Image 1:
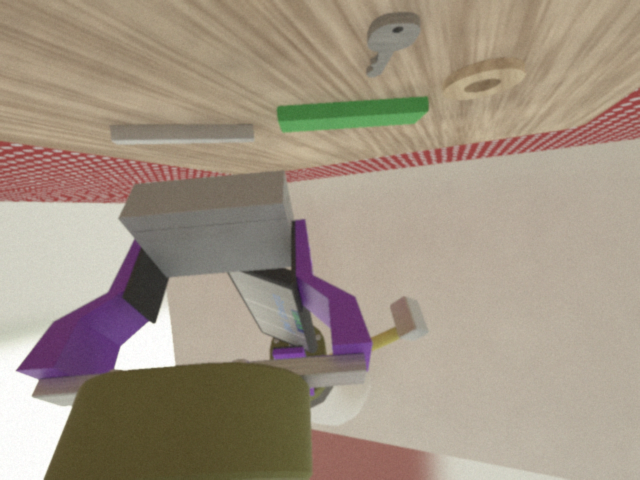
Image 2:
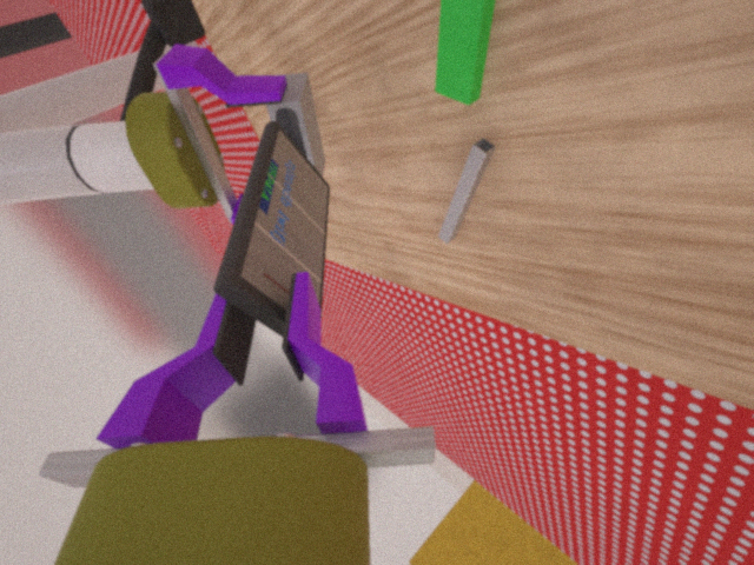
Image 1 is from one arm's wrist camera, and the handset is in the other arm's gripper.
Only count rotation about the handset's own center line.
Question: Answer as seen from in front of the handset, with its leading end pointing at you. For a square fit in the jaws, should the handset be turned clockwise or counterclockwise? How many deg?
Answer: Counterclockwise, 26 deg

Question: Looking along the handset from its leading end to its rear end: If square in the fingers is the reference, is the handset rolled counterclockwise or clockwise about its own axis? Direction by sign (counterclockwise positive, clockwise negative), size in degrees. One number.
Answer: -26

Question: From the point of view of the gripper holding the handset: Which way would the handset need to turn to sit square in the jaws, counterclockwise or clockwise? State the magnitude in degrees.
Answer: Clockwise, 26 deg

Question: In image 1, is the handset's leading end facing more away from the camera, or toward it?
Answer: Toward
